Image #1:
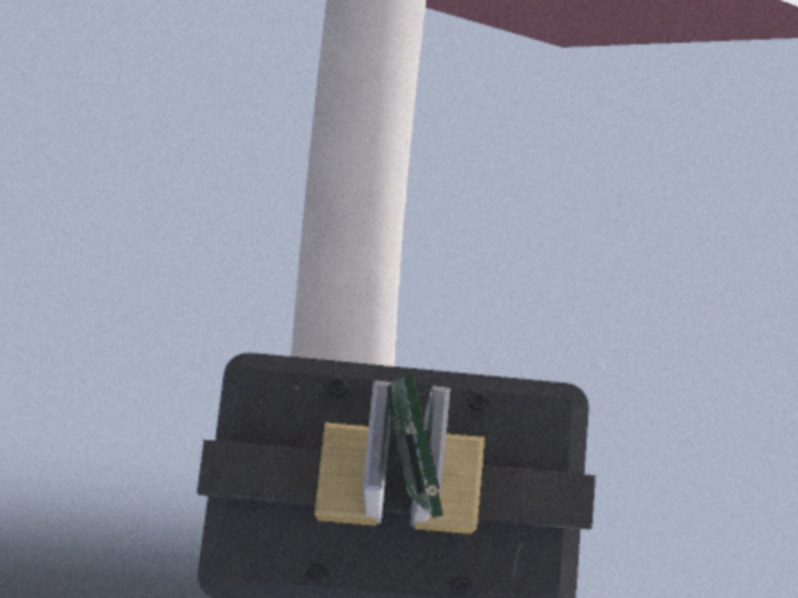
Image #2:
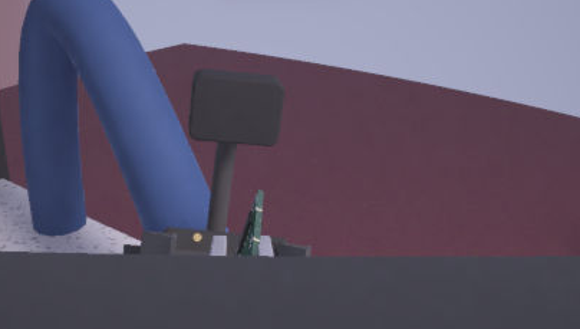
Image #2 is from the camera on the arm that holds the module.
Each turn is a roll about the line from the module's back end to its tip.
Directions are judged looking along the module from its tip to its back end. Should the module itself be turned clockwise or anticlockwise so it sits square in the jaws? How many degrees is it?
18° clockwise
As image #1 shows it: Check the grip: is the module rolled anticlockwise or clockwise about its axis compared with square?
Anticlockwise
